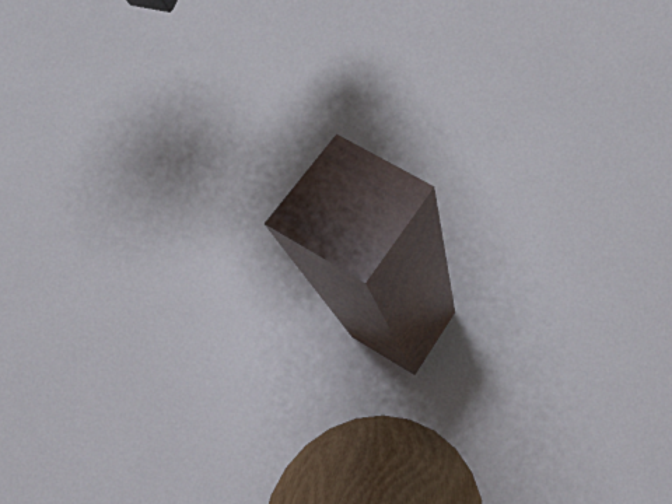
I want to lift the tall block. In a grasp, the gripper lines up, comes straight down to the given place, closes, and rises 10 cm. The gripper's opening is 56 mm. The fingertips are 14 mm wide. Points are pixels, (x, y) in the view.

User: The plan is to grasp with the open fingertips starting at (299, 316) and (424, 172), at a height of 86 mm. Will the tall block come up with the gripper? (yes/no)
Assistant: yes
